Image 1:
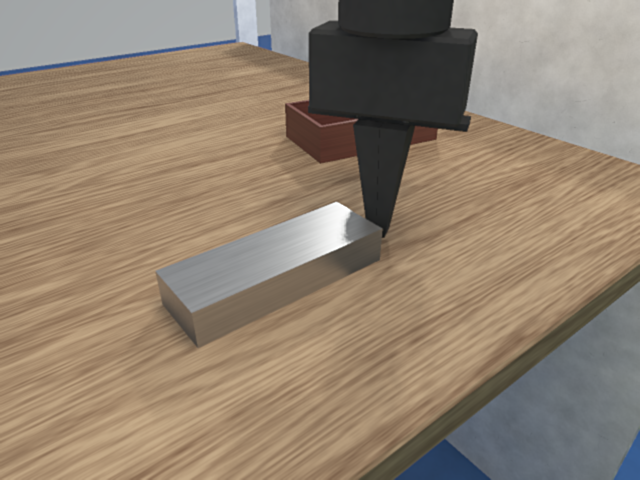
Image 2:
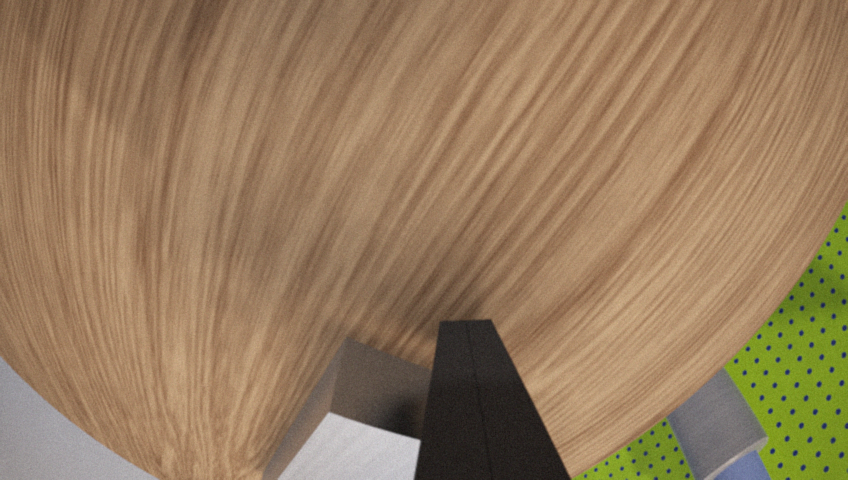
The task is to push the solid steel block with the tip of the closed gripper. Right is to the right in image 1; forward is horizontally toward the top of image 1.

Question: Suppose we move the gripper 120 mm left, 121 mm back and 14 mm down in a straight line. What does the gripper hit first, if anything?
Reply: The solid steel block
